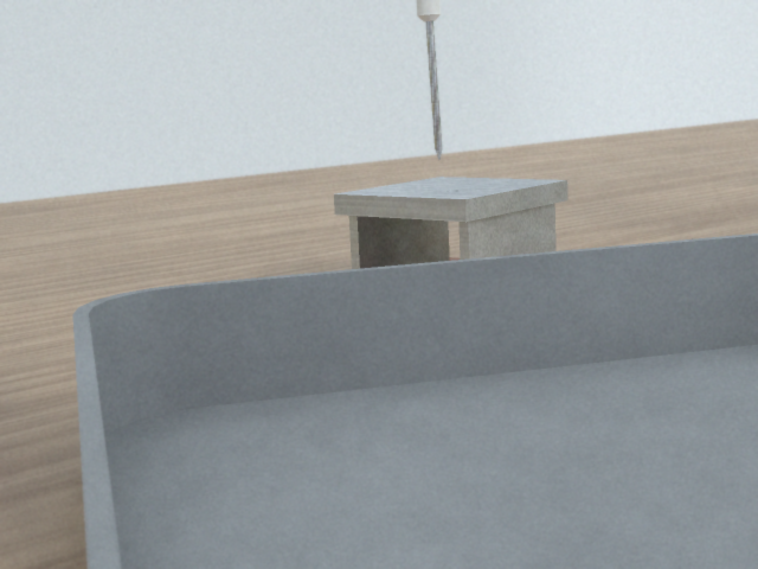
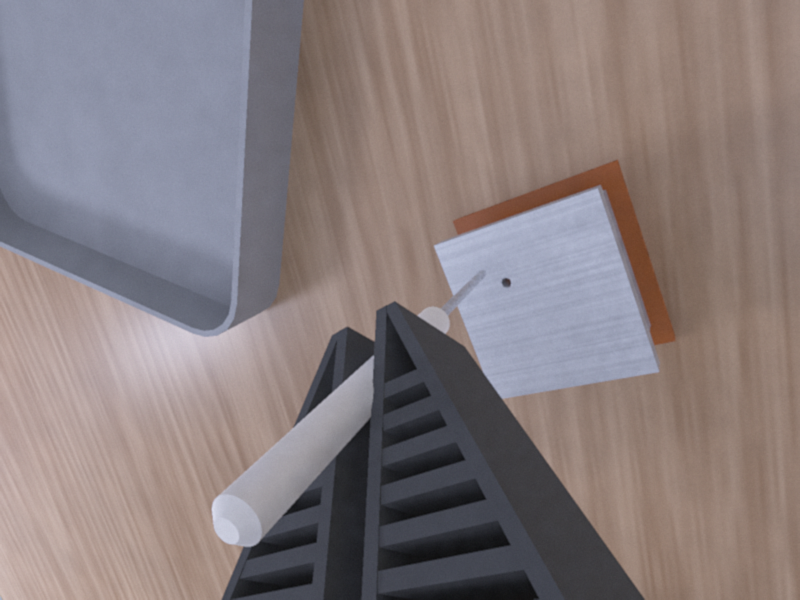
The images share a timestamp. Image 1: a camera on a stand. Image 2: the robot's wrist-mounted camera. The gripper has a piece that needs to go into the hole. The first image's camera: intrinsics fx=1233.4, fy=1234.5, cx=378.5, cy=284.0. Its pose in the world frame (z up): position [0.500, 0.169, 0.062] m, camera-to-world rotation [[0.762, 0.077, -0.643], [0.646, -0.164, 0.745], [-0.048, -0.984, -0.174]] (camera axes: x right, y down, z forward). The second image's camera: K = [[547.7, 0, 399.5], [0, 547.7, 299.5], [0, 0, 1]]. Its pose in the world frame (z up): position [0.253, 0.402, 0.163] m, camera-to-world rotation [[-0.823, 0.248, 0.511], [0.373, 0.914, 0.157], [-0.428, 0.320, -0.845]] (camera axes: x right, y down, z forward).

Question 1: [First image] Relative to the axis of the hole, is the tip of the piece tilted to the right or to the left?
right
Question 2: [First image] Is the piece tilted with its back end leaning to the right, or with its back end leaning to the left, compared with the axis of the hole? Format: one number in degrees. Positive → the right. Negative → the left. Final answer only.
-2
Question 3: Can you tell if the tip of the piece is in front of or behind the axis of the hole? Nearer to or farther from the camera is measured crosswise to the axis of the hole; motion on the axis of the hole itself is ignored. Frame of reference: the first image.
in front
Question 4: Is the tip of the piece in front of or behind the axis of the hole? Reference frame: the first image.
in front
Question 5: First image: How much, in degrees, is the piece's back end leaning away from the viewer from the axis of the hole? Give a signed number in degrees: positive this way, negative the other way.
1
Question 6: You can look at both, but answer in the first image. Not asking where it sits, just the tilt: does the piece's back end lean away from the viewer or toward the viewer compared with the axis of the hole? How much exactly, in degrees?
1° away
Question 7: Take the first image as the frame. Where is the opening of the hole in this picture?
(453, 190)
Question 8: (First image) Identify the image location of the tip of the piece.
(439, 160)
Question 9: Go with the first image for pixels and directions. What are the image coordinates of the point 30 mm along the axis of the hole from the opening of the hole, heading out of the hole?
(448, 76)
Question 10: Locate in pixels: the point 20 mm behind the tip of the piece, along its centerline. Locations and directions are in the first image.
(433, 82)
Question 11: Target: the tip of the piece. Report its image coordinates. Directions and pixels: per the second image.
(485, 270)
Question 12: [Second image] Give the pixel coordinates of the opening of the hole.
(506, 283)
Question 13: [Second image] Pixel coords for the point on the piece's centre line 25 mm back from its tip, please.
(454, 302)
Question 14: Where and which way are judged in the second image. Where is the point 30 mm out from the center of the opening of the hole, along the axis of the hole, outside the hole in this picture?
(469, 323)
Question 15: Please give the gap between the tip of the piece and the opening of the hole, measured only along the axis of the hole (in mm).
8.7
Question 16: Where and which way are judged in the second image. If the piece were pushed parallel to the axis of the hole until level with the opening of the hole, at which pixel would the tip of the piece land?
(495, 261)
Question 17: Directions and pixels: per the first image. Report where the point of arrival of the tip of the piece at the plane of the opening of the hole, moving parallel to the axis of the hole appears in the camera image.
(440, 193)
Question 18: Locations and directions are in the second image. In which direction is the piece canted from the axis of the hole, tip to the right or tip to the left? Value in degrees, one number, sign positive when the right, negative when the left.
-2
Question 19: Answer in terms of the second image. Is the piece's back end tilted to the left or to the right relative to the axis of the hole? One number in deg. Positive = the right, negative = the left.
2
